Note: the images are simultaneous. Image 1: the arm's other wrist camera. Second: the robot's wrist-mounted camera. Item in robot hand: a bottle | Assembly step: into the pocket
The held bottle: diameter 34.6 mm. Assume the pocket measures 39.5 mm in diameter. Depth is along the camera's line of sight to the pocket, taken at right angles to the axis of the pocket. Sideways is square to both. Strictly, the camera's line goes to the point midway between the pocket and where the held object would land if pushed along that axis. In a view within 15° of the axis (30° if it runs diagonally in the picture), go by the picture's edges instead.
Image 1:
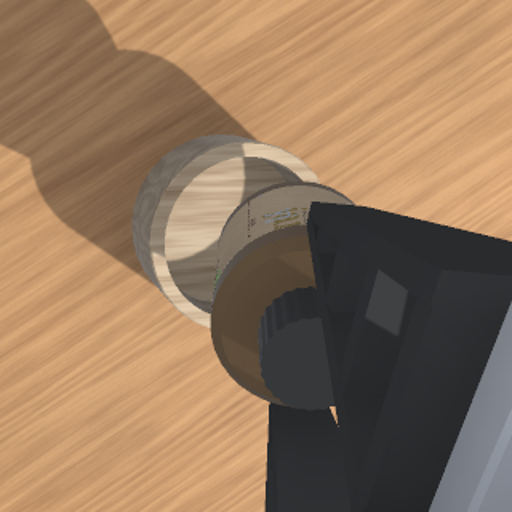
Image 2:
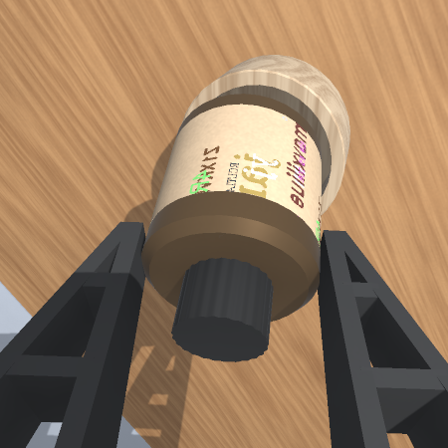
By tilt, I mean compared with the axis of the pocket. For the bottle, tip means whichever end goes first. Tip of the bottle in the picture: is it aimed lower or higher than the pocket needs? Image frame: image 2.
higher

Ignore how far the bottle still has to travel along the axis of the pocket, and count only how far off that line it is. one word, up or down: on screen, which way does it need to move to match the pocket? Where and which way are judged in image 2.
down

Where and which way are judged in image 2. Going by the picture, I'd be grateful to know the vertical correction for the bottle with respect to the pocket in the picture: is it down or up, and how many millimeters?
Down, 6.9 mm

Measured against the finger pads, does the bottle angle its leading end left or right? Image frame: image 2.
Right

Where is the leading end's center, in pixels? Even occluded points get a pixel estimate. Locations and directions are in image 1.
(294, 254)

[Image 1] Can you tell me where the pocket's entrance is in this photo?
(244, 240)

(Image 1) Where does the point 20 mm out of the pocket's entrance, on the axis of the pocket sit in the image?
(276, 260)

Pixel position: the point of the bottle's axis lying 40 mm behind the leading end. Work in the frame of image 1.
(308, 337)

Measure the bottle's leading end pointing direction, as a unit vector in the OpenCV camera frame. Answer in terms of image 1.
[0.08, -0.42, 0.90]

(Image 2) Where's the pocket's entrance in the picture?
(257, 162)

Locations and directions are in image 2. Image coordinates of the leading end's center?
(248, 155)

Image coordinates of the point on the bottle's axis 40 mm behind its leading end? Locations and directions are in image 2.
(226, 294)

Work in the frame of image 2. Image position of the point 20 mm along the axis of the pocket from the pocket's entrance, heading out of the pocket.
(238, 192)

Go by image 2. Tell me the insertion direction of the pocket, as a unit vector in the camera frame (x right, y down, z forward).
[0.25, -0.57, 0.78]

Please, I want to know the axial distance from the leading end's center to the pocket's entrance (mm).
13.5 mm

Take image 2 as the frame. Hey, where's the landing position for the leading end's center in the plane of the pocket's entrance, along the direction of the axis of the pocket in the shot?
(260, 137)

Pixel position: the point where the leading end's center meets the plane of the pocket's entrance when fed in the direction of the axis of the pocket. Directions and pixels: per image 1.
(271, 241)

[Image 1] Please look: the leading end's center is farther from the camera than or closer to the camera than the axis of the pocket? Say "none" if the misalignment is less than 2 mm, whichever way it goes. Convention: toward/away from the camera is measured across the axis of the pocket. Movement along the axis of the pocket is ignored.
Farther

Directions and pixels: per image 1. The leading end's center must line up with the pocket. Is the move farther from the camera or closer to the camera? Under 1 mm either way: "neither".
Closer
